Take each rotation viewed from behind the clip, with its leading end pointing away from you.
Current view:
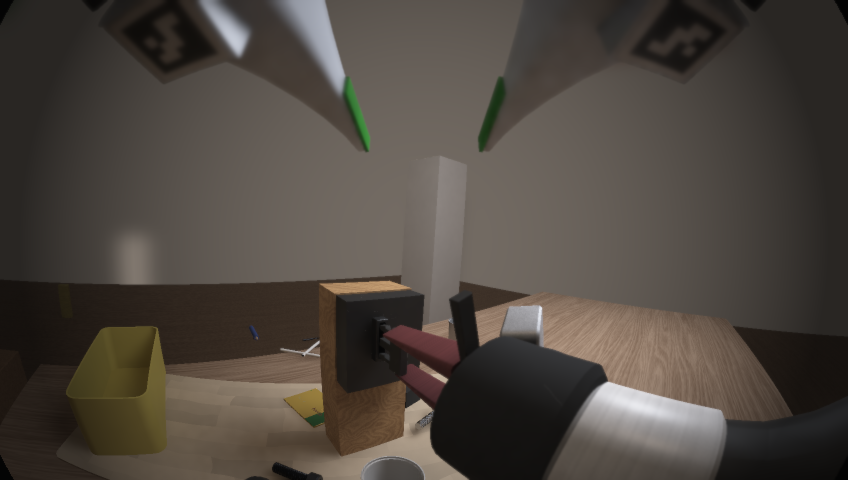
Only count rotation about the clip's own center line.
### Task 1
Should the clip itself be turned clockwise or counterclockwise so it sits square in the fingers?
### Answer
counterclockwise
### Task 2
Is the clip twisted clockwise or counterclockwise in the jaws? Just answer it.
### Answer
clockwise
